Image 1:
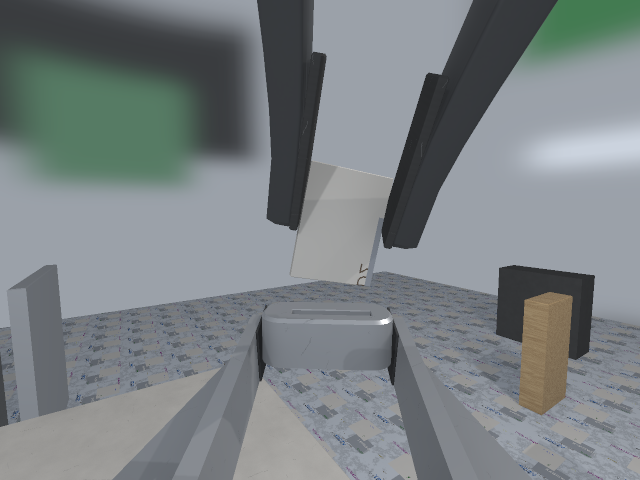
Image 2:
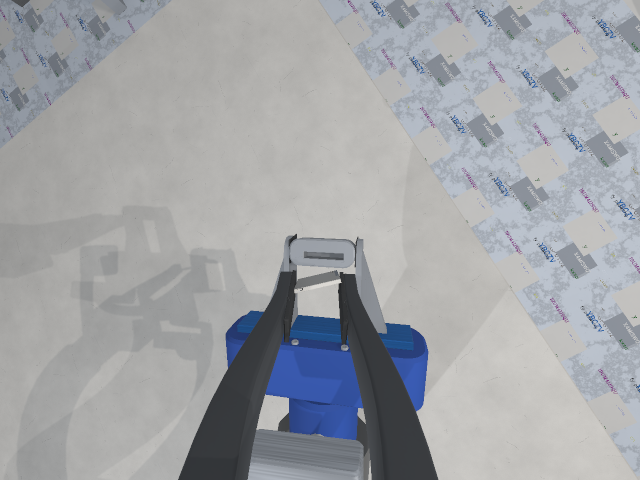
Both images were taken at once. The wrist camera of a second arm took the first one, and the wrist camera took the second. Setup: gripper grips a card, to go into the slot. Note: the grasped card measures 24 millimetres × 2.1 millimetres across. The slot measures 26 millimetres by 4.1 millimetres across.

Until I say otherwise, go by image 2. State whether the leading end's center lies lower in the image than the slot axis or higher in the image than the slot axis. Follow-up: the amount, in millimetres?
11 mm lower

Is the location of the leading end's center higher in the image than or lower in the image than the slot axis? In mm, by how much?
11 mm lower

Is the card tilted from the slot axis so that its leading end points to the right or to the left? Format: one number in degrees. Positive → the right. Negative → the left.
-10

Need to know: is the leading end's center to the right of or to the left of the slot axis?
Left

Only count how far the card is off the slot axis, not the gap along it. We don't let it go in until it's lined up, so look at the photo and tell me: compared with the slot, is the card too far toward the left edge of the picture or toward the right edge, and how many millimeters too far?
Toward the left edge, 1 mm

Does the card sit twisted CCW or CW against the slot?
It sits twisted 15° CCW.

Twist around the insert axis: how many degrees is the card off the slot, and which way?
15°, counterclockwise

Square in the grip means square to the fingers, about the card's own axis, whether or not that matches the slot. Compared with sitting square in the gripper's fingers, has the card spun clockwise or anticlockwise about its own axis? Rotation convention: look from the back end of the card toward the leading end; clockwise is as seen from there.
Anticlockwise
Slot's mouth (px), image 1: (331, 312)
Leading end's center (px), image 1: (330, 281)
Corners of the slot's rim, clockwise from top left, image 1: (292, 309), (369, 310), (371, 315), (291, 313)
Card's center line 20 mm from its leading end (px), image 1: (344, 212)
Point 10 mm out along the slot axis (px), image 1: (331, 282)
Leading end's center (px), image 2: (317, 276)
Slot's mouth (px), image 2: (323, 255)
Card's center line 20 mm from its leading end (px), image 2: (317, 282)
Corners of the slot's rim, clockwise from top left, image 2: (303, 251), (343, 253), (343, 260), (303, 257)
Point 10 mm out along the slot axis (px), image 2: (320, 257)
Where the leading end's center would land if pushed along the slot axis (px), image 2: (321, 272)
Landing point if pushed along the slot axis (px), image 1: (329, 325)
